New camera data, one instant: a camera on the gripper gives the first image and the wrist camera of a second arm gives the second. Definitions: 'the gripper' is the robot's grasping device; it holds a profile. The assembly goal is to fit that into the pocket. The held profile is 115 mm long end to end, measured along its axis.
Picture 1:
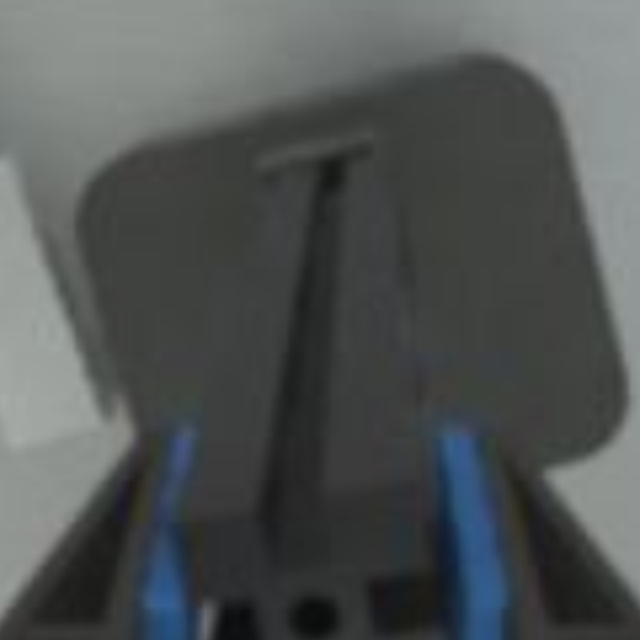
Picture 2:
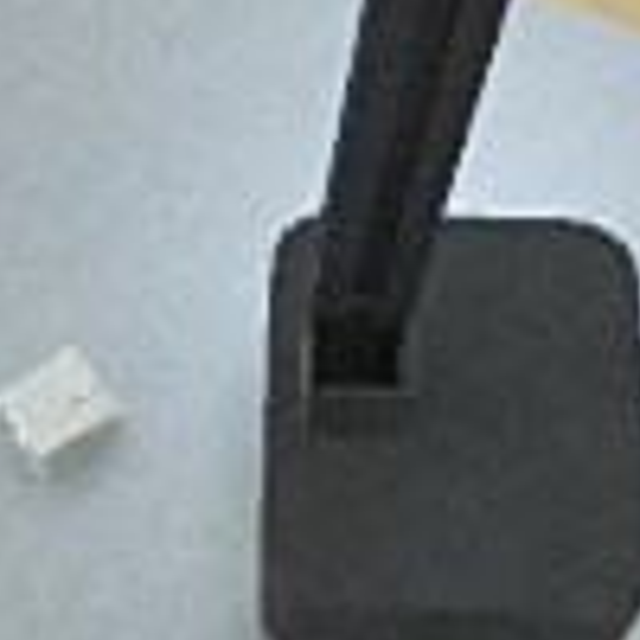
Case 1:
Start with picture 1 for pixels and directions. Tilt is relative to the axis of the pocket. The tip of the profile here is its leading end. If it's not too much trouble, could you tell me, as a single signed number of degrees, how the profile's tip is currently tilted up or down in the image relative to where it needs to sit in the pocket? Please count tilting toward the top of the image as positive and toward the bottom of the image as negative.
+3°
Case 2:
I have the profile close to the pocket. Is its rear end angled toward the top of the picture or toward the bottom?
Bottom
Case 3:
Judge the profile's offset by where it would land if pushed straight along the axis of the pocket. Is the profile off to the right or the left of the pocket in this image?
The right
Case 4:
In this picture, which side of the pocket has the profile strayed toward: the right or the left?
It has strayed toward the right.
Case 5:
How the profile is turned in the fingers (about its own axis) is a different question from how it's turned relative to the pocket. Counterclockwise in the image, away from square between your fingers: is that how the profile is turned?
Yes
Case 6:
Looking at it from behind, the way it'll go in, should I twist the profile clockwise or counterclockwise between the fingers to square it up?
clockwise
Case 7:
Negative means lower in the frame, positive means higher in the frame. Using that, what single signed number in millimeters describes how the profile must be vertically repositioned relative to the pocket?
-1.7 mm
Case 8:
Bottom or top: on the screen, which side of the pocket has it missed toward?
top
